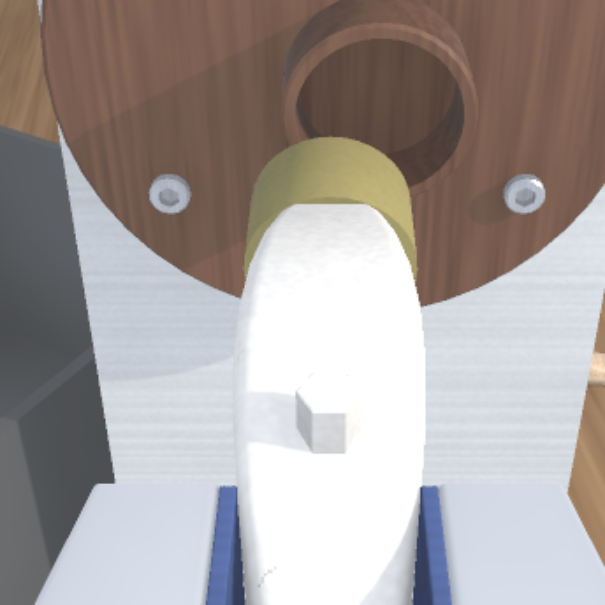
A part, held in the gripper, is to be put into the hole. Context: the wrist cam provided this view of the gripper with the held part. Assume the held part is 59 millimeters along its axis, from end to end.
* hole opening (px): [379, 119]
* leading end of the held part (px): [330, 202]
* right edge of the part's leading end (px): [406, 199]
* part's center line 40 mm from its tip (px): [329, 505]
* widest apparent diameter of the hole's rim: 170 px
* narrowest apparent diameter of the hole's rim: 154 px
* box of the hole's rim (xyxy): [294, 39, 464, 192]
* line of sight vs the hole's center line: 26°
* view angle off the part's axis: 33°

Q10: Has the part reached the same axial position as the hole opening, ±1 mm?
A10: yes
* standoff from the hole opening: 0.5 mm
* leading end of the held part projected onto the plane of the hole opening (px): [330, 200]
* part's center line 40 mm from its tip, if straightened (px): [331, 487]
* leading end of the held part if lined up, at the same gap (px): [379, 121]

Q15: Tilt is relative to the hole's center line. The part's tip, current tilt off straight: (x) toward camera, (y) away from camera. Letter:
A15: x

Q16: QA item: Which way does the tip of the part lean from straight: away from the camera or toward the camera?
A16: The tip leans 3° toward the camera.

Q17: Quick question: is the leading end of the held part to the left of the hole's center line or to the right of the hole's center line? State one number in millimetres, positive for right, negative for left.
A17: -5.3

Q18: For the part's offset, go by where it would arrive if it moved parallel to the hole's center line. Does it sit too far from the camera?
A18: Yes.
